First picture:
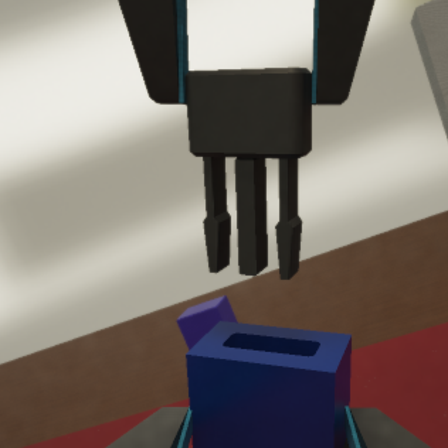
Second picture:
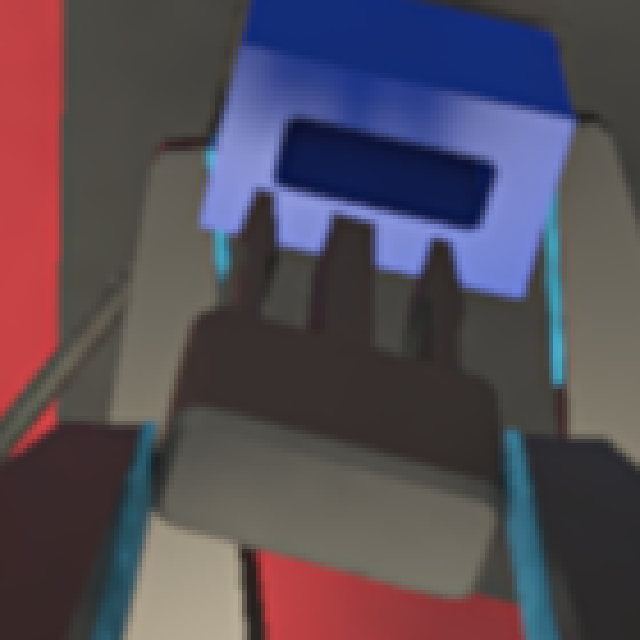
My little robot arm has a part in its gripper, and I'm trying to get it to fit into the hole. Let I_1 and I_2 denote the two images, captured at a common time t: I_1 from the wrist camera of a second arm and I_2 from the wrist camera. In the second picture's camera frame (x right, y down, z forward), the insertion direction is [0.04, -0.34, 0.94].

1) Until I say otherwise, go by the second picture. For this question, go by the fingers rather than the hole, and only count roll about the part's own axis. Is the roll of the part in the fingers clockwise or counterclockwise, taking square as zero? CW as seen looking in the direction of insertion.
clockwise
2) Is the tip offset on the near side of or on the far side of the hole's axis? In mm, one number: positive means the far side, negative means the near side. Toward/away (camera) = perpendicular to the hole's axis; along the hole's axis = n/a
-0.2
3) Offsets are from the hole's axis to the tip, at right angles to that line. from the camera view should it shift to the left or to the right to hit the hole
to the right
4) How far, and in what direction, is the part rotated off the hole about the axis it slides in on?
3 degrees clockwise
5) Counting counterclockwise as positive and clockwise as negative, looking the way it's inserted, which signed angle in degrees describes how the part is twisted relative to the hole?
-3°
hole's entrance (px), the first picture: [271, 344]
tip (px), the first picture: [253, 271]
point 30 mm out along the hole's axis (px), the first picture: [268, 214]
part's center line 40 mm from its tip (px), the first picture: [248, 77]
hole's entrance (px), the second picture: [384, 174]
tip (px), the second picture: [344, 248]
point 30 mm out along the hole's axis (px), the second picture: [382, 319]
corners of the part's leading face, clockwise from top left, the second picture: [255, 186], [453, 241], [430, 308], [235, 254]
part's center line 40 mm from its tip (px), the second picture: [329, 500]
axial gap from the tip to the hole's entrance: 17.3 mm
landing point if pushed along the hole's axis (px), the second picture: [348, 170]
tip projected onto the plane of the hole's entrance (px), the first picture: [256, 343]
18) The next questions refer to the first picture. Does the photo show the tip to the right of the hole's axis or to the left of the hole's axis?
left
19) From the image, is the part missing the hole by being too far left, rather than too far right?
Yes
